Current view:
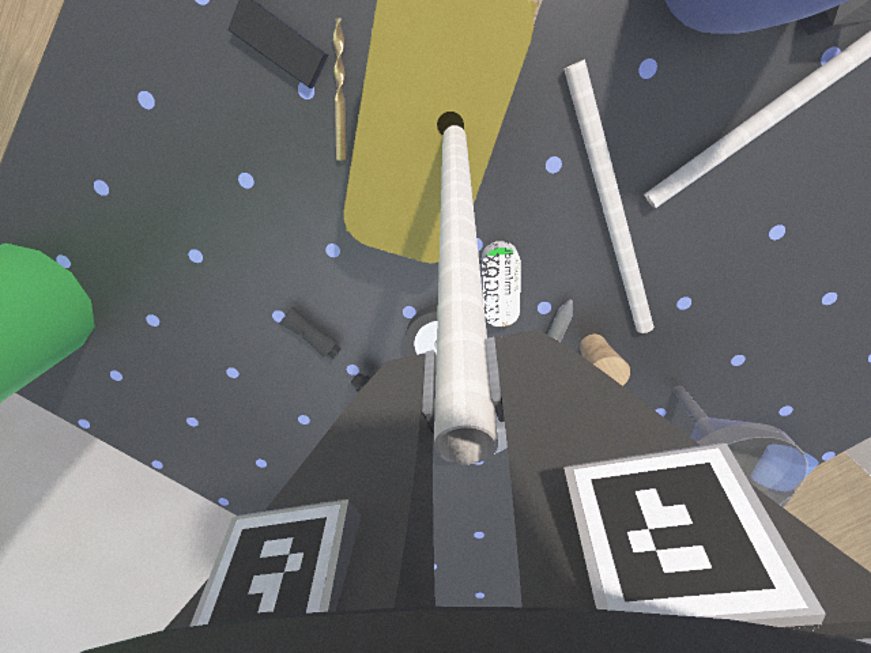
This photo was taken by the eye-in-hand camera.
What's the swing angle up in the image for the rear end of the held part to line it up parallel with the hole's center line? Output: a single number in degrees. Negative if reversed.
1
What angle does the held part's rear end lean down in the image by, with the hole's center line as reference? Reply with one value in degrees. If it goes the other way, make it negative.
1
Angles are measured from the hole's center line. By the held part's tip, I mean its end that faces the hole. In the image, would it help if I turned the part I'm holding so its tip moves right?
Yes
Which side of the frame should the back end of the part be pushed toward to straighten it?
Left
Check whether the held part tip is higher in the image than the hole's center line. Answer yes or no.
No
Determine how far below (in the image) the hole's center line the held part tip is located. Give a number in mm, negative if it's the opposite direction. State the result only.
4
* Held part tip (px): [454, 138]
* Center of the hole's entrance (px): [450, 126]
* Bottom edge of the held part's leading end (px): [454, 149]
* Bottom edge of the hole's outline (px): [450, 140]
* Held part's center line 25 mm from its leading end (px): [455, 158]
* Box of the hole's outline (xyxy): [436, 111, 464, 140]
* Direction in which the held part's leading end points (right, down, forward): [0.02, -0.63, 0.77]
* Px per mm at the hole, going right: 2.4
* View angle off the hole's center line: 14°
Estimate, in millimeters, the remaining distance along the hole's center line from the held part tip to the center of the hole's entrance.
Unclear from nearly end-on: probably 0 to 10 mm. A side view would help.
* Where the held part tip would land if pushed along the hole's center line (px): [454, 137]
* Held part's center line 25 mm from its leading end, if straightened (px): [450, 156]
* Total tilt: 4°
